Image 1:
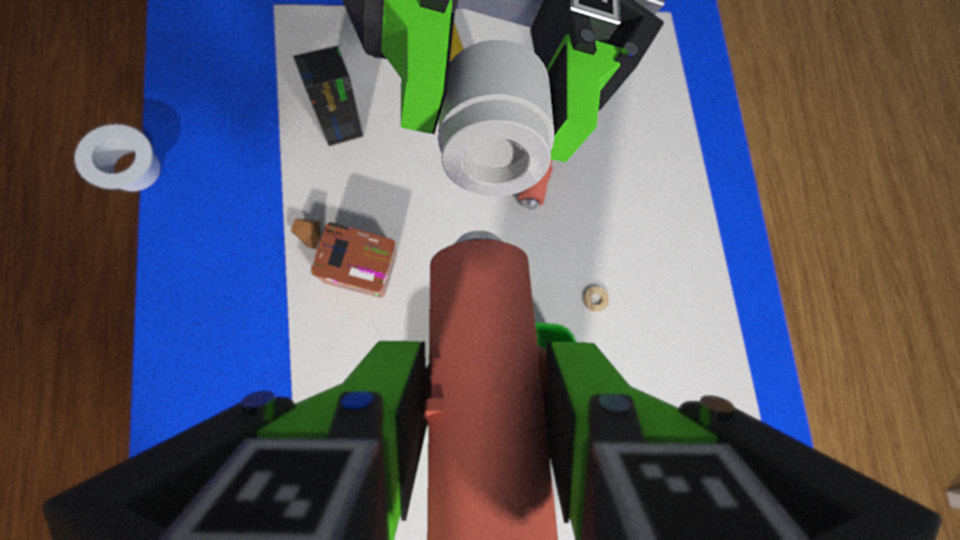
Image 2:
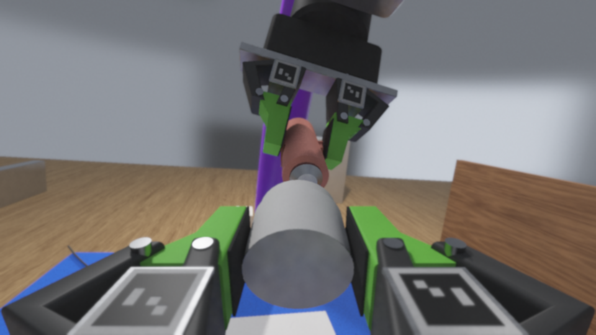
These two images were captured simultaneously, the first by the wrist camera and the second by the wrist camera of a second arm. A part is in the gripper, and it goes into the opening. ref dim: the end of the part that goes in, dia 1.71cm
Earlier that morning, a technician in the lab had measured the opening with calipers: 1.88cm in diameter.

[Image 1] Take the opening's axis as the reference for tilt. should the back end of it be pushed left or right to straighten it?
left

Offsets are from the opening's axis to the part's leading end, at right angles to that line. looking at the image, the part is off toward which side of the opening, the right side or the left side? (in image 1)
the left side

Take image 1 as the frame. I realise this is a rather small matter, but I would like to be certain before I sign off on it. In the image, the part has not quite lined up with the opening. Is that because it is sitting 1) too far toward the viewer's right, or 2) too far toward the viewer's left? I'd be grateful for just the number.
2
